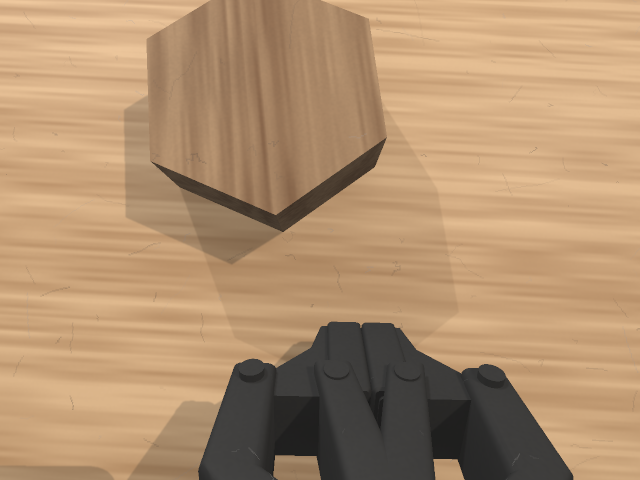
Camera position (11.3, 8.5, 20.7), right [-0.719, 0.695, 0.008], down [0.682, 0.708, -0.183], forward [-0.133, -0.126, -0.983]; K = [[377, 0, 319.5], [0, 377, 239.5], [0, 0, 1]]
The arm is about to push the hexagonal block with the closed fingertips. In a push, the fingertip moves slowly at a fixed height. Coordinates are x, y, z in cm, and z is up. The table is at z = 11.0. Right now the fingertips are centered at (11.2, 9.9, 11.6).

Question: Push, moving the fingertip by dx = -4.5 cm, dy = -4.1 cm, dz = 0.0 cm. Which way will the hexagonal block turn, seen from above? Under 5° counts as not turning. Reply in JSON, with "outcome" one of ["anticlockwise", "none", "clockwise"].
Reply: {"outcome": "anticlockwise"}
